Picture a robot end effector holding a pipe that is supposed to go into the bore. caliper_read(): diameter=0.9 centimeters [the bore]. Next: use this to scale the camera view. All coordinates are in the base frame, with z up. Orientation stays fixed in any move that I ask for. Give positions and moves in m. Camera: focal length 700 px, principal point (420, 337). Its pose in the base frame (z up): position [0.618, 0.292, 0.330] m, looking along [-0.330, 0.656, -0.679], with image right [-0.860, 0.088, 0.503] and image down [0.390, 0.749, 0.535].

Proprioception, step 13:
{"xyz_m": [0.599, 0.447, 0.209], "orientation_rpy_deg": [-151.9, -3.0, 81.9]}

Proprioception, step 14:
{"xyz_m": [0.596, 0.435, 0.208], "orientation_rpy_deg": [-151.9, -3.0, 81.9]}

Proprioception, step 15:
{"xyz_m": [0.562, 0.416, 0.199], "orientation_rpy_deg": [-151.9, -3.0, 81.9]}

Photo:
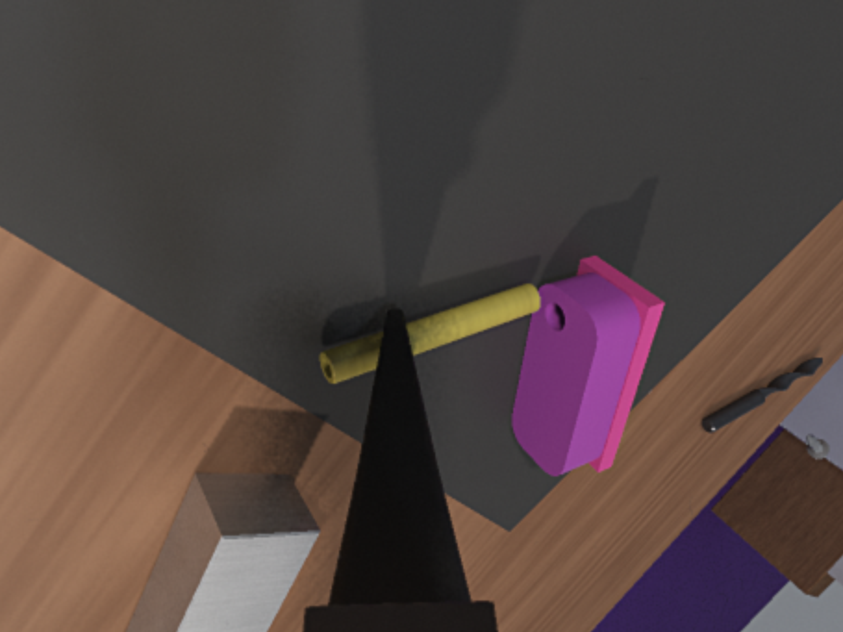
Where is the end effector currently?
[0.562, 0.416, 0.199]

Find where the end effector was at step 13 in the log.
[0.599, 0.447, 0.209]

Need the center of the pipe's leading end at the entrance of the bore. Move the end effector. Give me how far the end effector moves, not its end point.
[-0.006, 0.007, 0.005]
